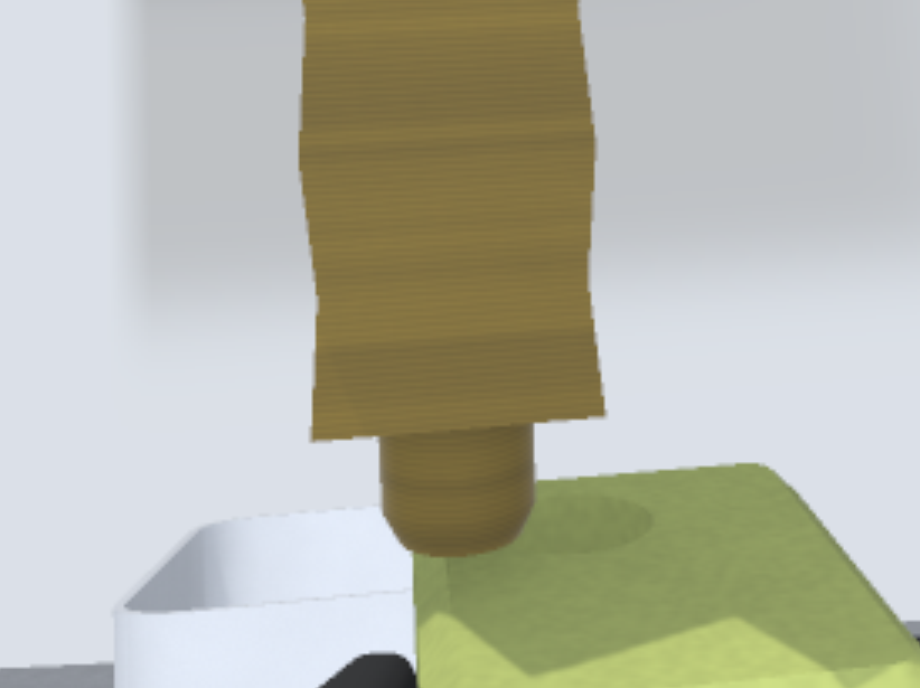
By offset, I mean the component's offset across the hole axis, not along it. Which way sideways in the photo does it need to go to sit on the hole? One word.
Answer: right
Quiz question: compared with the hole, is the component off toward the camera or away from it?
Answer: Toward it
